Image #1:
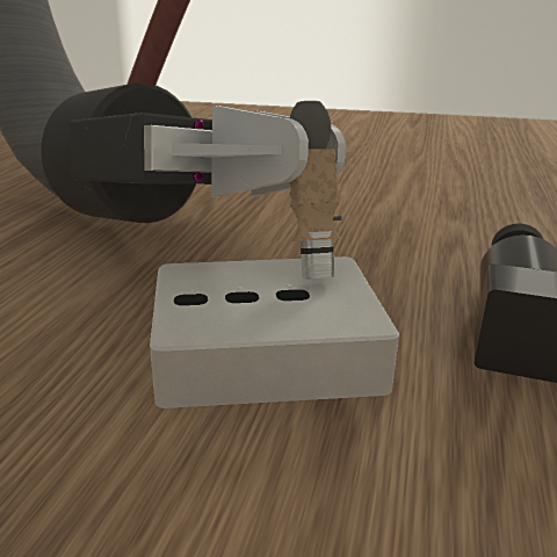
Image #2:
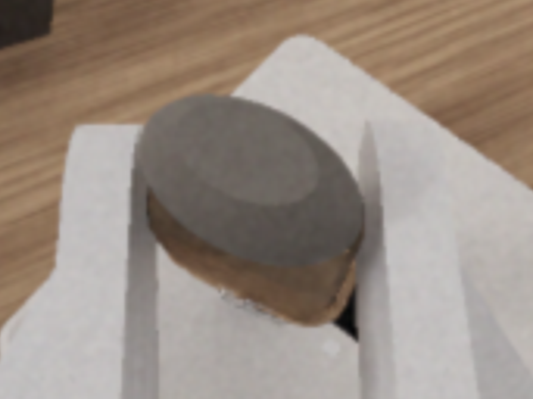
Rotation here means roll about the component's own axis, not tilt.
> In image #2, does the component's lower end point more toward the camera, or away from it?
Away
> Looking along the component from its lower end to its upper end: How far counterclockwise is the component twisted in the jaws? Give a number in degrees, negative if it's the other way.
26.1
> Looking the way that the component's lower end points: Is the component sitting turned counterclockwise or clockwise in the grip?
Clockwise
